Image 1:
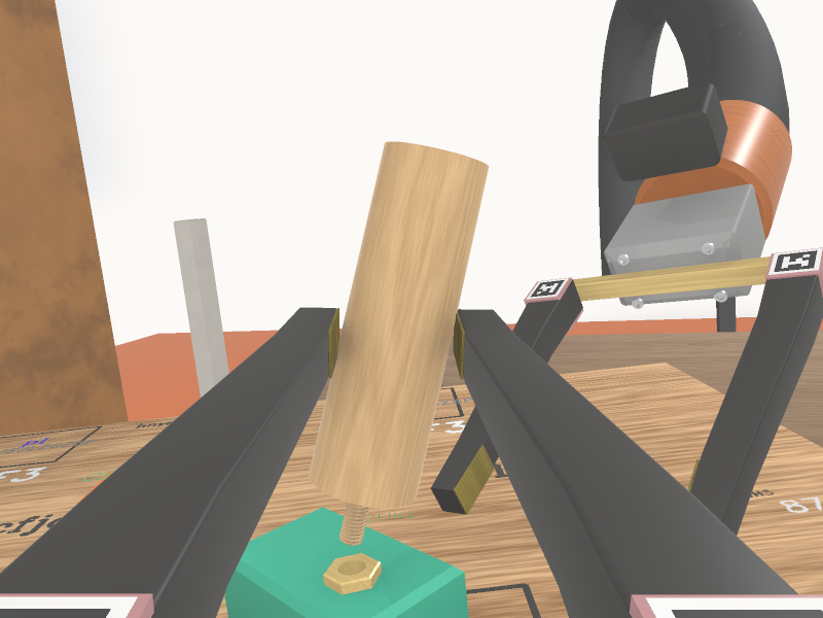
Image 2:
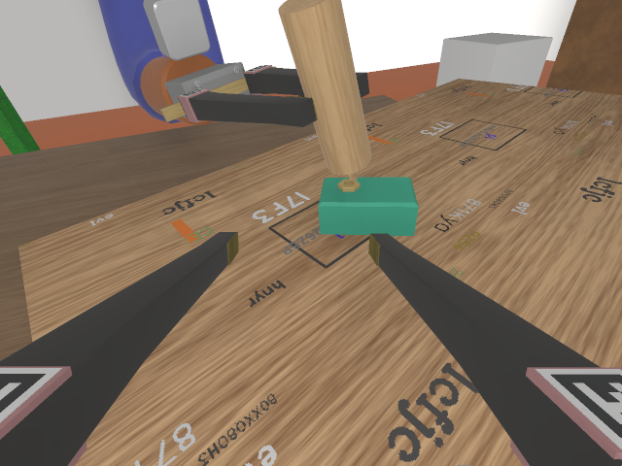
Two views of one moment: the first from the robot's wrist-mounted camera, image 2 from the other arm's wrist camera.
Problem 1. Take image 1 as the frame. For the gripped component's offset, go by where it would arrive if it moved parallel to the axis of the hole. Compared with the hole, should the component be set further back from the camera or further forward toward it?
Further forward
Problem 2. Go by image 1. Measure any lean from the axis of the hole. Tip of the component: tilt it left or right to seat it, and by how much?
Right by 19°
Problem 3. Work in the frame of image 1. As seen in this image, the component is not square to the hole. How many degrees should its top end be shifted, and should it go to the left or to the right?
19 degrees, to the left
